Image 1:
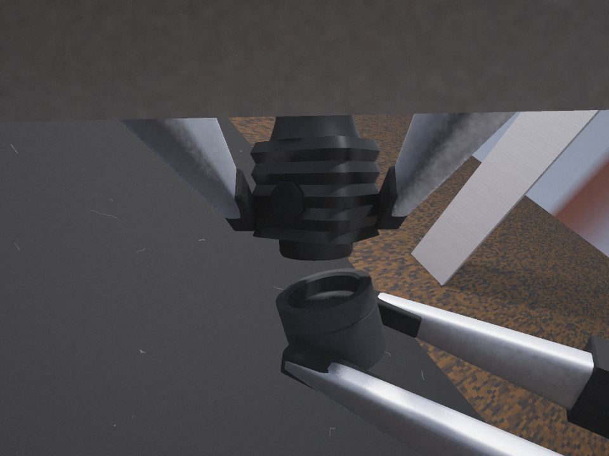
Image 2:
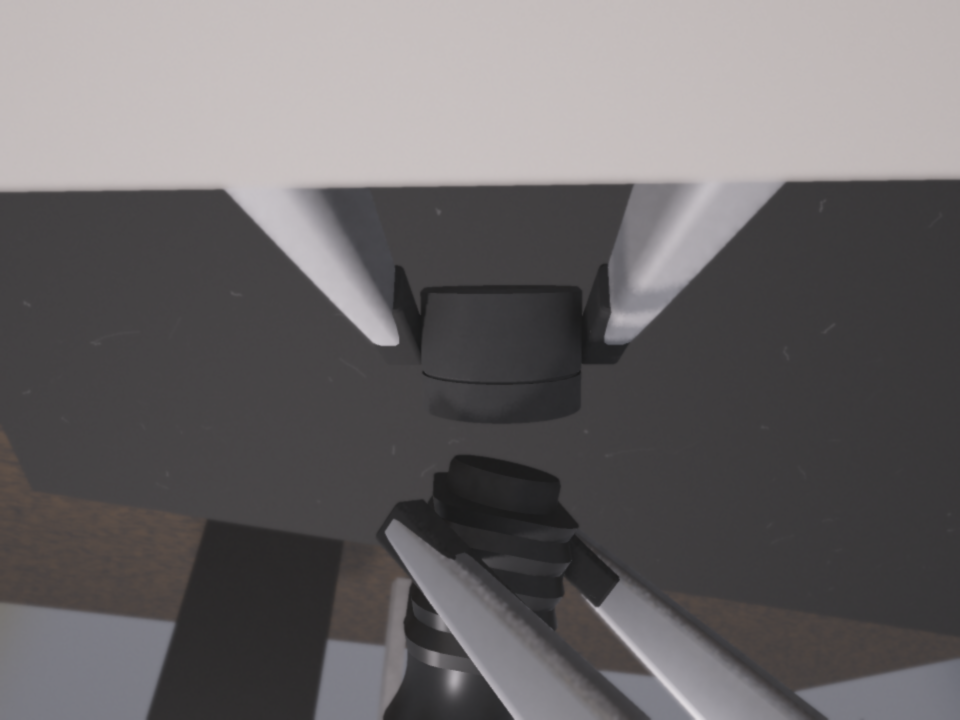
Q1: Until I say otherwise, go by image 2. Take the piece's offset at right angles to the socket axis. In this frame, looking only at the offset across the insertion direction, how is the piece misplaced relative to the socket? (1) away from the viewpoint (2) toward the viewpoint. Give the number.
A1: 2
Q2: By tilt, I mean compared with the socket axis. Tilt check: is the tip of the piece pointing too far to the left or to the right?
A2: right
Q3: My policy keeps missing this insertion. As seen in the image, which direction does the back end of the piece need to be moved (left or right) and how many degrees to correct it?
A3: Right, 12 degrees
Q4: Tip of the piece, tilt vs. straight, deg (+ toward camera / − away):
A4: -10°
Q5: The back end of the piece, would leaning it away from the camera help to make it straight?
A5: Yes
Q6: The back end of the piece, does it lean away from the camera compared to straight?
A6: No
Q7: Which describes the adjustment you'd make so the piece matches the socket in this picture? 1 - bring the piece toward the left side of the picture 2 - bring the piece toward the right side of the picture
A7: 1
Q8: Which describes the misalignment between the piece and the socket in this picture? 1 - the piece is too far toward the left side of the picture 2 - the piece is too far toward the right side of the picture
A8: 2
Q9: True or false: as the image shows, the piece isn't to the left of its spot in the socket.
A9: True
